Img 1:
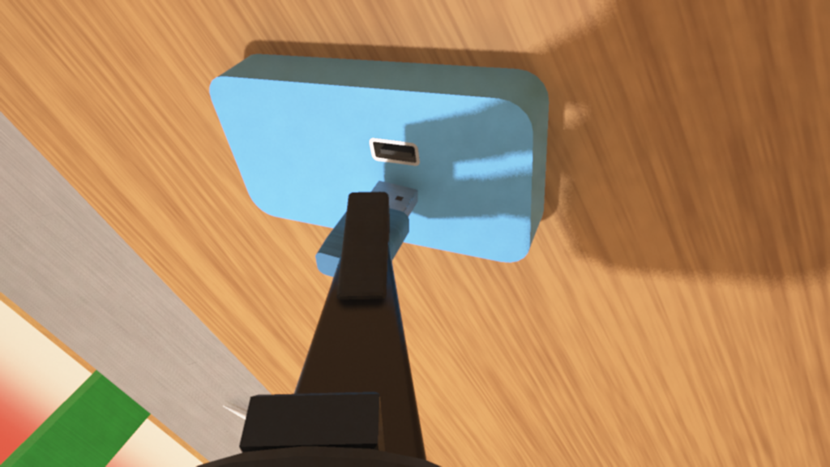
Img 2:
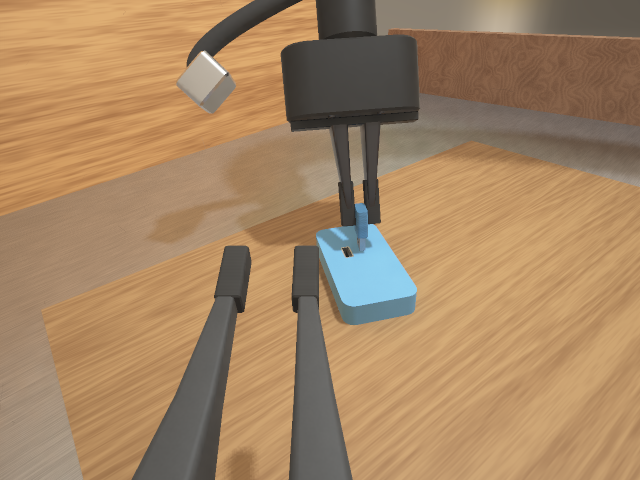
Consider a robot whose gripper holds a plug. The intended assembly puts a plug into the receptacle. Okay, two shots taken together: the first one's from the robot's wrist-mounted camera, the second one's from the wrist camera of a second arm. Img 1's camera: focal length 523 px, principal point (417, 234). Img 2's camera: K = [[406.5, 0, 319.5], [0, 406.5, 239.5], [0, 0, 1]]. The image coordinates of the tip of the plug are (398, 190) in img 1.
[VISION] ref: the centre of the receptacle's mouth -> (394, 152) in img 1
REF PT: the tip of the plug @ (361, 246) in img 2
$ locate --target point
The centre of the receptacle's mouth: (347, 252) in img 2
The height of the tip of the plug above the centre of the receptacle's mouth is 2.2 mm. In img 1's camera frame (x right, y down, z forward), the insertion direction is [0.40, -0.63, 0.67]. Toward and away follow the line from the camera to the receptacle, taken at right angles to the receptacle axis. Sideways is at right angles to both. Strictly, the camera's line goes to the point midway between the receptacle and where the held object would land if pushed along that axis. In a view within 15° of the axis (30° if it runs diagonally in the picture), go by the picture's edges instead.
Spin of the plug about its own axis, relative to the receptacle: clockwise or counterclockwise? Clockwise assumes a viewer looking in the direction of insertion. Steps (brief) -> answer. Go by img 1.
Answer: Across its tip, its midline runs from (379, 186) to (418, 195)
Matched to the receptacle, that would run from (379, 188) to (418, 193)
So it's rolled about 7° clockwise
=> Clockwise

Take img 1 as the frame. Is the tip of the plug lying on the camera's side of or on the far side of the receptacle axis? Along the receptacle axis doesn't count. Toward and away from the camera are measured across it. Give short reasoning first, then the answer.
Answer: Img 1: tip at (398, 190), receptacle at (394, 152)
Img 2: tip at (361, 246), receptacle at (347, 252)
Let g be the gap along the axis, d the offset away from img 1's camera, and s the offset to the right in img 1
s ≈ 7.4 mm
In img 1 it looks 7.7 mm out along the axis: 0.67 g + 0.74 d - 0.03 s = 7.7
In img 2 it looks 3.8 mm out along the axis: 0.82 g - 0.23 d + 0.52 s = 3.8
Solving: g = 2.3 mm, d = 8.6 mm
=> Far side

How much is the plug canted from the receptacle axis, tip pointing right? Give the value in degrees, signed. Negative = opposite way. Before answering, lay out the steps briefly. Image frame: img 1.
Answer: Tip at (398, 190)
10 mm back along its center line: (384, 212)
If it were straight, that would be at (382, 211)
The difference has a component of 1.2 px right
At about 3.71 px/mm, that's 1.2 / 3.71 = 0.3 mm
Its rear end leans asin(0.3 / 10) = 2° that way, so its tip points left
=> -2
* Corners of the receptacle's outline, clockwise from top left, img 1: (372, 141), (414, 146), (416, 163), (375, 157)
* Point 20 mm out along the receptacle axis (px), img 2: (346, 229)
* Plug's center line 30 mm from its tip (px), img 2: (360, 211)
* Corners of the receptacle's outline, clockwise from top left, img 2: (341, 248), (348, 247), (352, 256), (346, 257)
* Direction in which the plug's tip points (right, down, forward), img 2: [0.06, 0.86, 0.51]
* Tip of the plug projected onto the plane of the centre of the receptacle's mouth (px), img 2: (361, 249)
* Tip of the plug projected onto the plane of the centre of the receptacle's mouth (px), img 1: (401, 186)

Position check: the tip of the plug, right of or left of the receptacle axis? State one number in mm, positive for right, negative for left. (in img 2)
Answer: 10.8

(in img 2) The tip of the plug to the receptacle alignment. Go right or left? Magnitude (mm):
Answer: Left, 10.8 mm
